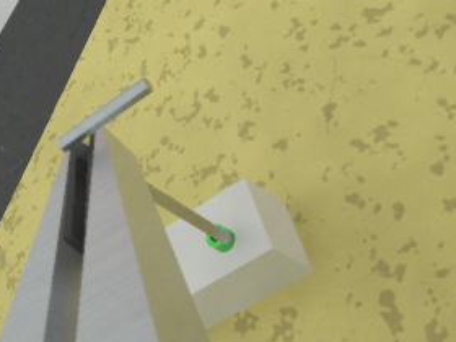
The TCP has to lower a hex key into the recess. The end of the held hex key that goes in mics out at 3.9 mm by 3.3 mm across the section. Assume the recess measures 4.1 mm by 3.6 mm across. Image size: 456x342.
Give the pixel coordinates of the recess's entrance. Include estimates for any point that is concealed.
(215, 235)
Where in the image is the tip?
(225, 238)
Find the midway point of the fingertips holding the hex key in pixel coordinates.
(100, 151)
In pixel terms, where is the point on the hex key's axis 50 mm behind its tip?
(115, 170)
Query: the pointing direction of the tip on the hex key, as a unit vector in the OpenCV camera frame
[0.65, 0.45, 0.61]
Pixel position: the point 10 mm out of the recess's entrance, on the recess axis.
(195, 224)
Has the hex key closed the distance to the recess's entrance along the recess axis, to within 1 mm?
Yes
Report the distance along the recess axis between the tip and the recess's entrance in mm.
0 mm
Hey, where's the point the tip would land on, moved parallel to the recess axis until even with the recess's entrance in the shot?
(226, 238)
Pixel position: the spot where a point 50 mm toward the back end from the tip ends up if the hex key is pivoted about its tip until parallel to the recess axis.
(109, 175)
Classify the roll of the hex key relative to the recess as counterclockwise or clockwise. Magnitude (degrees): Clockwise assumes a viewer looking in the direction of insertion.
Can't tell exactly from this view: probably between 20° clockwise and 16° counterclockwise. A closer look or another angle would help.
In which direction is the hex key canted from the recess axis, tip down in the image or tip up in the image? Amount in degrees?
Down, 2°
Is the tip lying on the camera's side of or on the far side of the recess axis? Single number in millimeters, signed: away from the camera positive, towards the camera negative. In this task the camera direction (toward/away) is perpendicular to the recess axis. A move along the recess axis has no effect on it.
-4
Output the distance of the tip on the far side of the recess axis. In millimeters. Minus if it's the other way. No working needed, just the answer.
-4
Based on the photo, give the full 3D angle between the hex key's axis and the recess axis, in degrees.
2°
